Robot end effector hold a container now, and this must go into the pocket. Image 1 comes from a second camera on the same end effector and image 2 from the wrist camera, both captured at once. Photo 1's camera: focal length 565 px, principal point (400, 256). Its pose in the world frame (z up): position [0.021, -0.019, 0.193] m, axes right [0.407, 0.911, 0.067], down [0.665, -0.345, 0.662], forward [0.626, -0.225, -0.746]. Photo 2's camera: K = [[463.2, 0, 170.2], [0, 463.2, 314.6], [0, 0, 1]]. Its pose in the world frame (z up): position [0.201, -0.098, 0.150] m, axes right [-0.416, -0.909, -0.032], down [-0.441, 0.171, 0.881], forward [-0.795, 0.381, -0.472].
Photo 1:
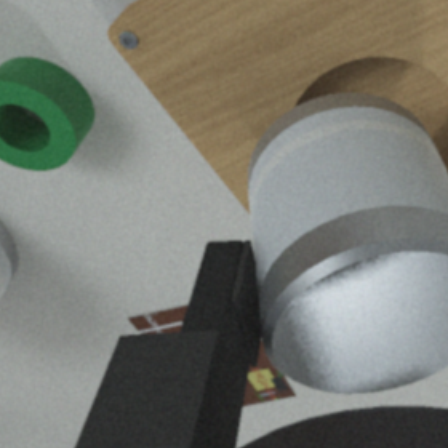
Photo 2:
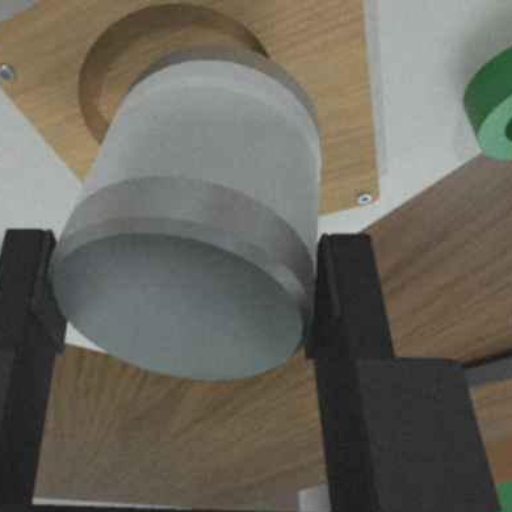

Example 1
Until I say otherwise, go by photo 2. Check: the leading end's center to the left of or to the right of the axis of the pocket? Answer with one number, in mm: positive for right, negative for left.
+12

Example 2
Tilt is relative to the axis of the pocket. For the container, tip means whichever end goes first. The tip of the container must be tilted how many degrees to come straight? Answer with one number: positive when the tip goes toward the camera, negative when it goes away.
+6°
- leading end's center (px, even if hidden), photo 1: (343, 173)
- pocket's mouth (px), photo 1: (379, 145)
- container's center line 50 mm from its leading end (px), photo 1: (376, 292)
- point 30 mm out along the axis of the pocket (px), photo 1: (383, 197)
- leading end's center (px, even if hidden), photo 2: (216, 145)
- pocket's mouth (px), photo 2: (177, 107)
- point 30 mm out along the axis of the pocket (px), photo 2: (174, 179)
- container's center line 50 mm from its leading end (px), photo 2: (184, 276)
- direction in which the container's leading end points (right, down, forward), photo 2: [0.20, -0.82, 0.54]
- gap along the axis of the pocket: 16 mm
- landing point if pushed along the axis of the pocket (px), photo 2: (215, 108)
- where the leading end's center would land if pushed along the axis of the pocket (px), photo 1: (343, 146)
